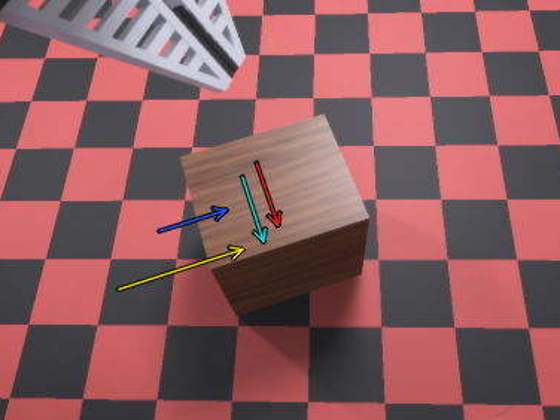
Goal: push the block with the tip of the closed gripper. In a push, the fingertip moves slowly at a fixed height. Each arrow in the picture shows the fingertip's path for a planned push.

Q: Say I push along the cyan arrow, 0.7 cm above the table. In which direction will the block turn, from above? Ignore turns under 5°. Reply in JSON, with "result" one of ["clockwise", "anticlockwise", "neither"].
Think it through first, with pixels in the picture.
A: The push goes from (242, 176) to (263, 241).
In the picture, it goes mostly down.
The center of mass is at (278, 220). Projected to the push's height, it's at (282, 241).
The push's line passes left of the center of mass.
Pushing down, left of the center of mass, turns it counterclockwise.
Answer: {"result": "anticlockwise"}
